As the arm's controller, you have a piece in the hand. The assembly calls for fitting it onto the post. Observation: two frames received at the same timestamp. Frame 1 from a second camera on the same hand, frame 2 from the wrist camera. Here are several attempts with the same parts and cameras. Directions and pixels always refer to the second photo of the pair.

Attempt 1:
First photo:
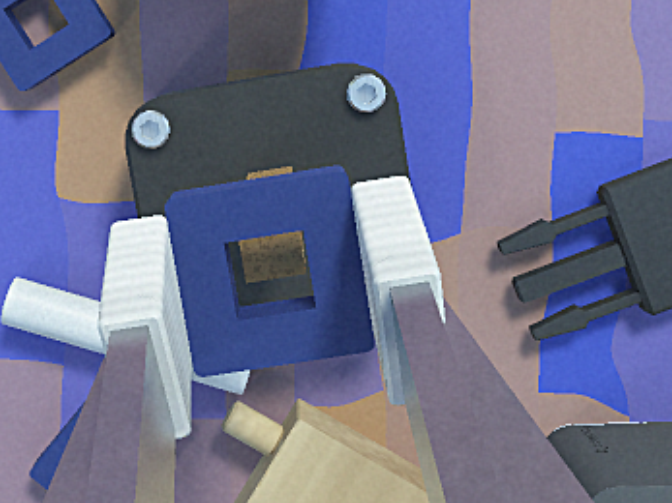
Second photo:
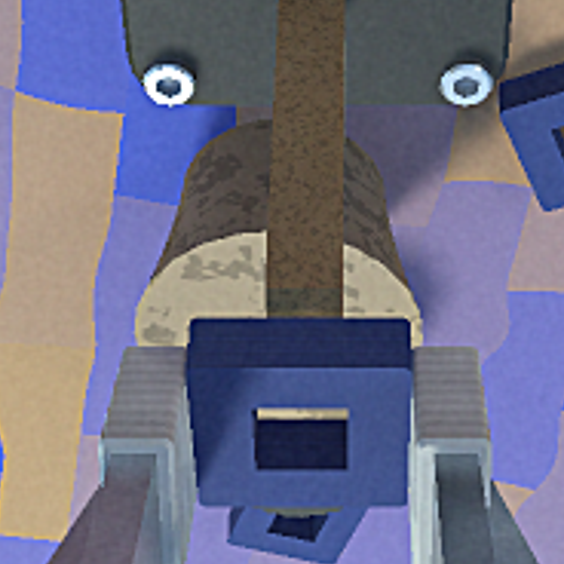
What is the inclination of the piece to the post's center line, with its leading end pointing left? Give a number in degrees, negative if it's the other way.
0
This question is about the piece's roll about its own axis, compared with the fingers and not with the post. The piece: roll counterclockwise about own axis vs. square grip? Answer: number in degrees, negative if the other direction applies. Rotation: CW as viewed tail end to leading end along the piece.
0
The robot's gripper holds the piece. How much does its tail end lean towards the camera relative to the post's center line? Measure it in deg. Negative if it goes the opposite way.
0
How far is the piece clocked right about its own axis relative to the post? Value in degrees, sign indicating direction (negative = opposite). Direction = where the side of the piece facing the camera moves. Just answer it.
0
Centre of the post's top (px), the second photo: (304, 315)
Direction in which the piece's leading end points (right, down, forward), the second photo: [0.00, -0.75, 0.66]
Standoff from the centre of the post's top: 1.03 cm

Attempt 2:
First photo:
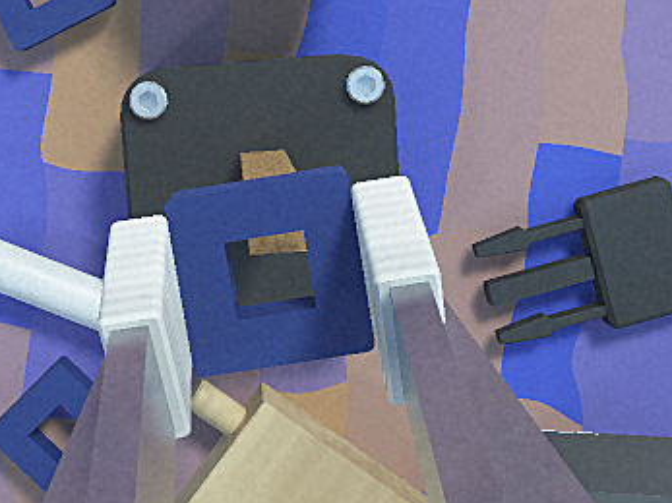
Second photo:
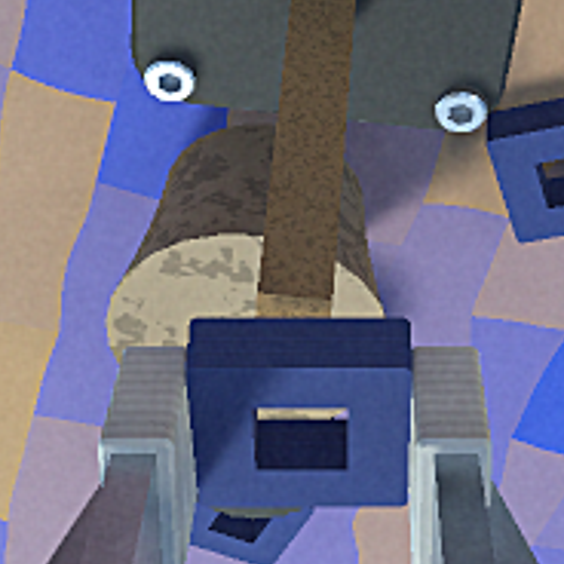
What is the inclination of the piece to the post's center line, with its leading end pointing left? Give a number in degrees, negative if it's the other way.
3
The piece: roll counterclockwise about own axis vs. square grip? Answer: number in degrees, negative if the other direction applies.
0
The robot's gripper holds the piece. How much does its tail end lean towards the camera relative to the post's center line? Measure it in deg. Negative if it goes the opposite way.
0
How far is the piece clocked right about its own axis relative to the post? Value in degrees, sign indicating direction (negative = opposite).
-6
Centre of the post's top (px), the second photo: (292, 323)
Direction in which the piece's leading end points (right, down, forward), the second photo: [0.00, -0.75, 0.66]
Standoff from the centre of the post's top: 1.19 cm

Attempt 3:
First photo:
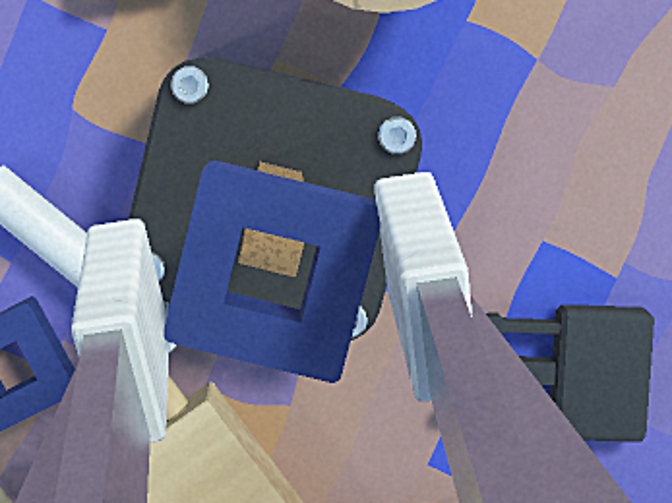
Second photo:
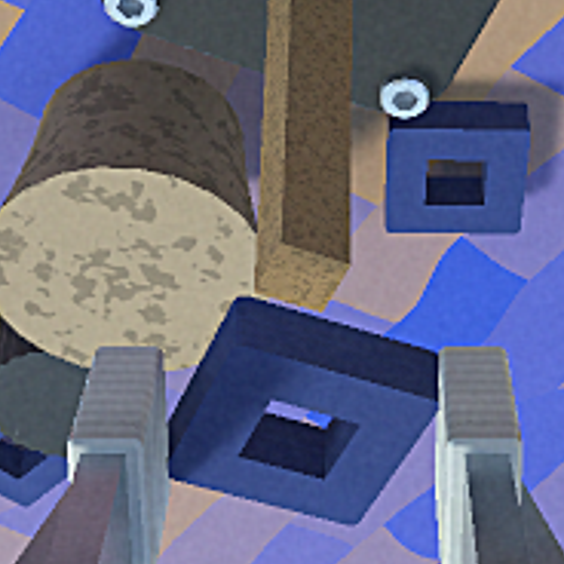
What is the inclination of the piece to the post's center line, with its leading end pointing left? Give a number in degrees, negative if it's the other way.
0
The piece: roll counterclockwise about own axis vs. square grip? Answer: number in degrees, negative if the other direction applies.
-23
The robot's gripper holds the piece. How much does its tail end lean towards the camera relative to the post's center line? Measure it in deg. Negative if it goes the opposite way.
0
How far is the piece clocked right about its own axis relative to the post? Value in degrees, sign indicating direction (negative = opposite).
0
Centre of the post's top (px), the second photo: (302, 278)
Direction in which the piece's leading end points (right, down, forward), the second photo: [0.00, -0.75, 0.66]
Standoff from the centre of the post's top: 1.56 cm

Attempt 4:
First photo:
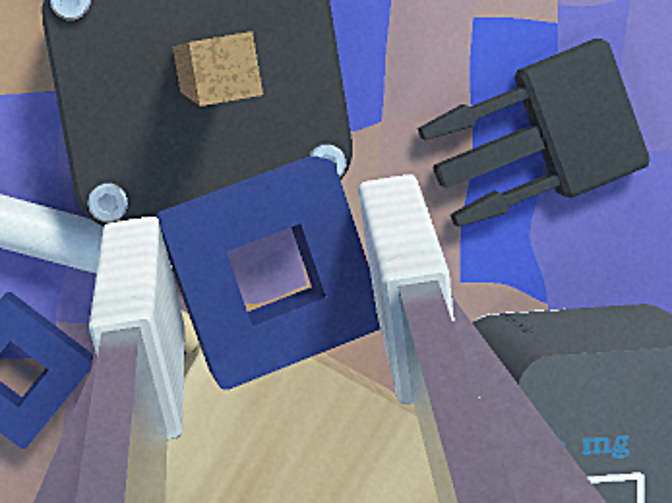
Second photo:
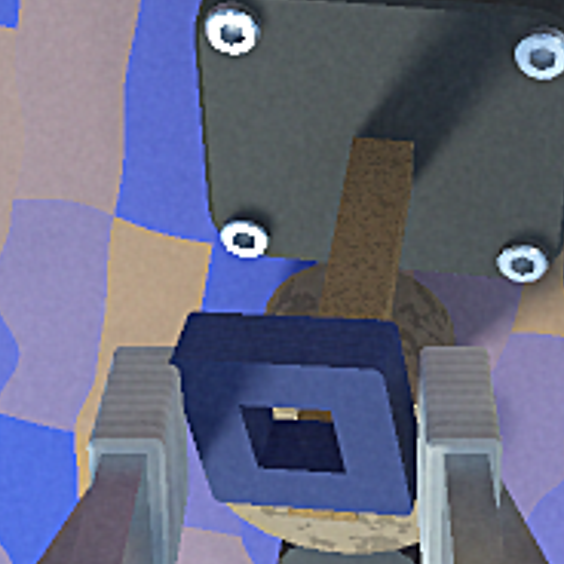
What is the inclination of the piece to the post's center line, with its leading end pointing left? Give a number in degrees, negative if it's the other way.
-5
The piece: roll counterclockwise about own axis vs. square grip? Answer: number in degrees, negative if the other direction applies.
10
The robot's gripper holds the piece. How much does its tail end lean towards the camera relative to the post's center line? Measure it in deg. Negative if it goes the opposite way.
-1
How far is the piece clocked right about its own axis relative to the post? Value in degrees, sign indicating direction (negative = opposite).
-10
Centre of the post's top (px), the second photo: (322, 497)
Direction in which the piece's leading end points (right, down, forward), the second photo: [0.22, -0.73, 0.65]
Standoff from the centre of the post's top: 0.54 cm
